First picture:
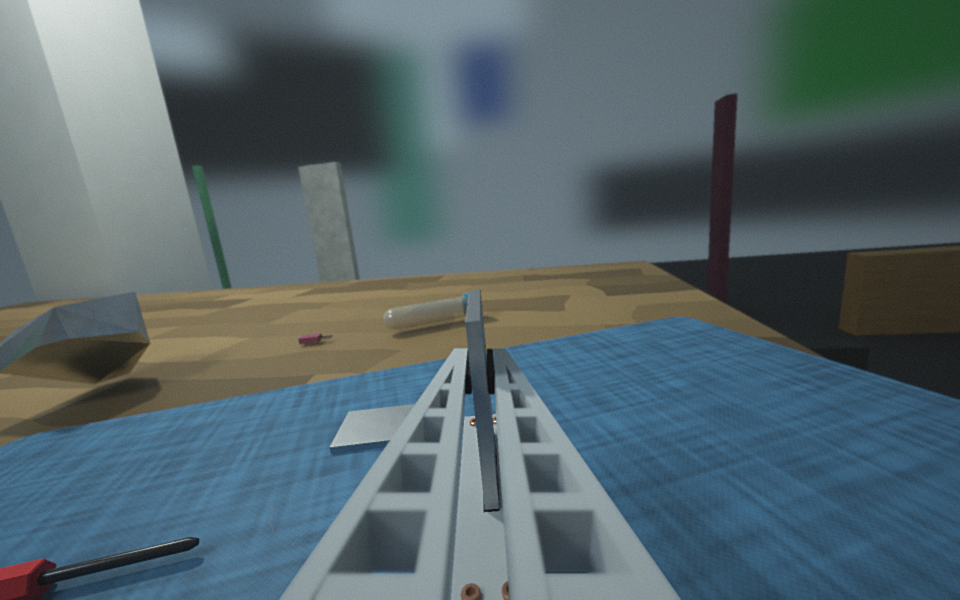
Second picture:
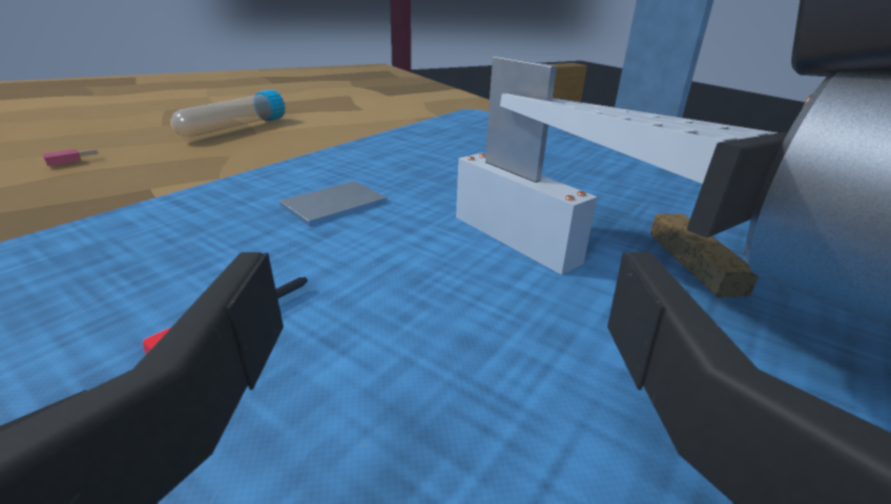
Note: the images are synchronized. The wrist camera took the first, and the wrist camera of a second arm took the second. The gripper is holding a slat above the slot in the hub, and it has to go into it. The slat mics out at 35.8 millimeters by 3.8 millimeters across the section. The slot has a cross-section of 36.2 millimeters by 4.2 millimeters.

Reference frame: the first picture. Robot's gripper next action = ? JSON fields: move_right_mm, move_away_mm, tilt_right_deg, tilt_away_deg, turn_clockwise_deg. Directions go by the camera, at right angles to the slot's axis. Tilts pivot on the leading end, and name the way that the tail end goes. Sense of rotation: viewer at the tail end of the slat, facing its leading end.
{"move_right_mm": -0.1, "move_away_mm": 0.0, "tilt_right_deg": 0, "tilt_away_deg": 0, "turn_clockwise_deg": 0}
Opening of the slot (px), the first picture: (490, 466)
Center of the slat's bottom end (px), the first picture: (490, 465)
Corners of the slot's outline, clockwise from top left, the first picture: (482, 434), (494, 433), (499, 510), (483, 511)
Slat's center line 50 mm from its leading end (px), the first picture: (474, 310)
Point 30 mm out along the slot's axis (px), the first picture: (481, 377)
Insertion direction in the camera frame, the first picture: [0.09, 0.97, 0.22]
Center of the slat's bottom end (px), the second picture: (511, 170)
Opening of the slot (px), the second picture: (511, 171)
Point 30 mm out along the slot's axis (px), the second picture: (517, 111)
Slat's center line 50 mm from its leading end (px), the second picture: (522, 66)
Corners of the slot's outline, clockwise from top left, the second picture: (484, 162), (490, 160), (541, 180), (535, 182)
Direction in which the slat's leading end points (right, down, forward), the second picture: [-0.03, 0.87, 0.49]
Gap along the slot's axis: 0 mm
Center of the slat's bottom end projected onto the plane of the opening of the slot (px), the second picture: (511, 171)
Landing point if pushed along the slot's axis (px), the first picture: (490, 466)
